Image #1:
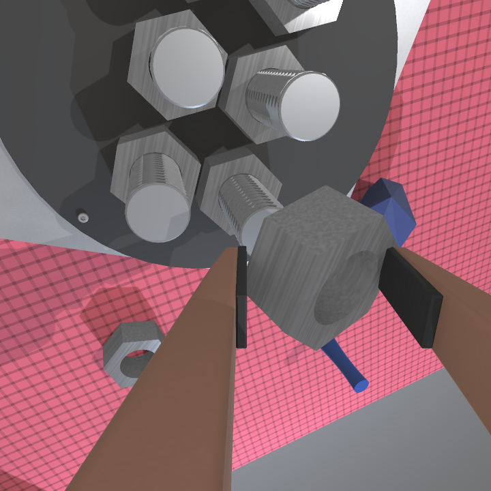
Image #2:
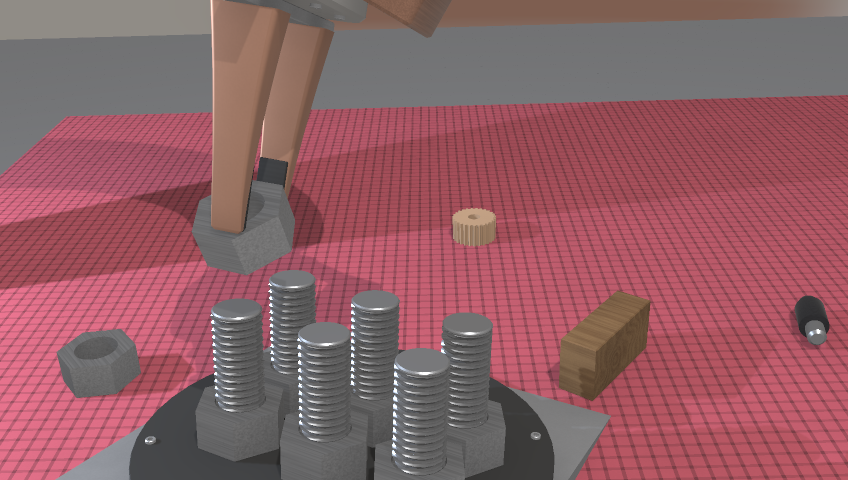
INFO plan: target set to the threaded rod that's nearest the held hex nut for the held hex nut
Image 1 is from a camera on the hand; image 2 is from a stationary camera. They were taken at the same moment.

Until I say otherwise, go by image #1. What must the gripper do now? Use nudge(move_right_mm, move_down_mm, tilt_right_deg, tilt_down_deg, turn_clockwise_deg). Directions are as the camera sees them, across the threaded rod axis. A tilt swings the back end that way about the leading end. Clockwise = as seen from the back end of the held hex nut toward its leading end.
nudge(0.5, 8.8, -22, -8, 0)
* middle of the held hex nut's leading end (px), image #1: (297, 251)
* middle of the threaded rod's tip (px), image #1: (268, 234)
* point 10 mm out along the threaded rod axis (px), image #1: (275, 245)
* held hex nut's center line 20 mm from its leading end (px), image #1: (346, 288)
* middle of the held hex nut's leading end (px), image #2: (252, 243)
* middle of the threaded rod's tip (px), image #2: (236, 307)
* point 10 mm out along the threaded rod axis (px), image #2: (235, 288)
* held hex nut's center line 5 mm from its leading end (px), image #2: (248, 234)
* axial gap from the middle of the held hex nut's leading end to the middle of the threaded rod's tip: 33 mm
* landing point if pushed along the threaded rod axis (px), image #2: (254, 309)
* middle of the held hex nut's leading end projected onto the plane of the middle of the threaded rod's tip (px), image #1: (267, 214)
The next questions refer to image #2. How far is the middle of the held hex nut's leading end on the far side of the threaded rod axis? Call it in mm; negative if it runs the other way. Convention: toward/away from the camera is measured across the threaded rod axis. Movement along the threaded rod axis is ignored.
-3
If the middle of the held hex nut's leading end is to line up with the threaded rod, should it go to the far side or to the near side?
far side
